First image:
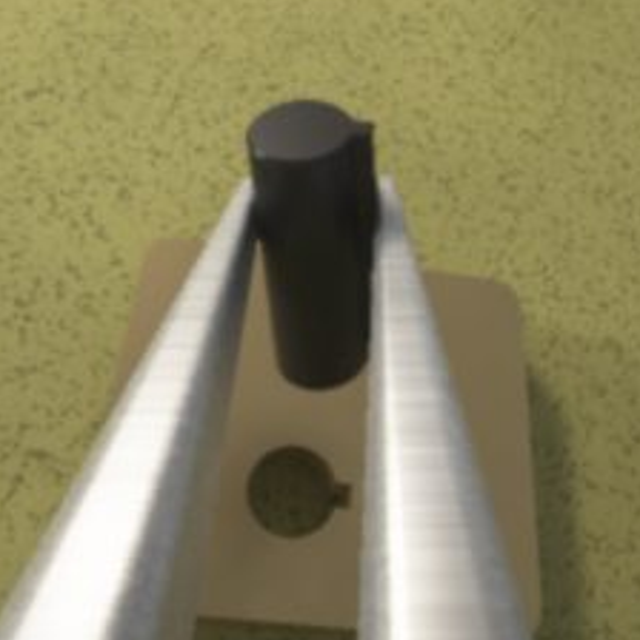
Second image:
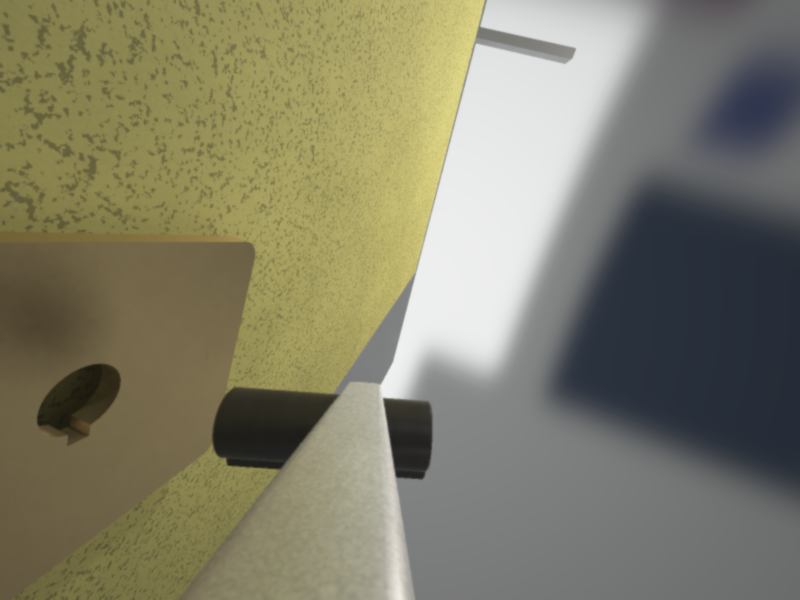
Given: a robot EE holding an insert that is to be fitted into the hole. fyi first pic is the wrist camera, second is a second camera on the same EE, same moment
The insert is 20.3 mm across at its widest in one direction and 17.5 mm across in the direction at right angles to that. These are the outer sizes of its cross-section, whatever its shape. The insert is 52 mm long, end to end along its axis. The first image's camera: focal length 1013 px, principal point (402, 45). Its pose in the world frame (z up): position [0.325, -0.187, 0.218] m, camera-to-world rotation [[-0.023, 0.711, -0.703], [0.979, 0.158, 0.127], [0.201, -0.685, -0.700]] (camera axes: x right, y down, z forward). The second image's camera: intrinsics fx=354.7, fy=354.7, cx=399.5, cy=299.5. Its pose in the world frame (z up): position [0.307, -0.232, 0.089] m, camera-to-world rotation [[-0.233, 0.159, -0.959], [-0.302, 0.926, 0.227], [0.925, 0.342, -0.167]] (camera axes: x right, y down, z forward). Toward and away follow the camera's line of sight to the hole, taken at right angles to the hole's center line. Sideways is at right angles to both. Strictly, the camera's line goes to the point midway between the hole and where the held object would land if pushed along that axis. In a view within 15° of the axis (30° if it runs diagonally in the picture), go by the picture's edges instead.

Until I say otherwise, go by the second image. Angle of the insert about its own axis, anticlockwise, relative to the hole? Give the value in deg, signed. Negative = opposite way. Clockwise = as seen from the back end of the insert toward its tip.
0.0
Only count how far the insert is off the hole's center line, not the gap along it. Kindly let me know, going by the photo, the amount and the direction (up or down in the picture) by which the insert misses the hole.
Up, 9 mm
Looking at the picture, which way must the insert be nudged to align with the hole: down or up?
Down
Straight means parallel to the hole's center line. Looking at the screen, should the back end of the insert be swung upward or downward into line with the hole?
downward
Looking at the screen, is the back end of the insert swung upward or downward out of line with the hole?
upward
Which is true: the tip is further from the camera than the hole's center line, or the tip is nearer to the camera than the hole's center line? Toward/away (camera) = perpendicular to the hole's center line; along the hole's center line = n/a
Further
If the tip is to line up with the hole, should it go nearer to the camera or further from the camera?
Nearer
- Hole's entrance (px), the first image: (292, 490)
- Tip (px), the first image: (322, 355)
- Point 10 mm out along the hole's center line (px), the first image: (299, 470)
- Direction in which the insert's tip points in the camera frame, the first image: [0.02, 0.85, 0.53]
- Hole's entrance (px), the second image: (83, 399)
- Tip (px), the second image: (228, 421)
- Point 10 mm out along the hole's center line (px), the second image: (116, 416)
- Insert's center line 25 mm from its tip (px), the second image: (324, 427)
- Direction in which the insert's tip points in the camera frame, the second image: [-1.00, -0.08, -0.02]
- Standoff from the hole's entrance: 29 mm
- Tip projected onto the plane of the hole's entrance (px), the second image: (139, 378)
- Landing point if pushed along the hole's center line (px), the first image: (301, 420)
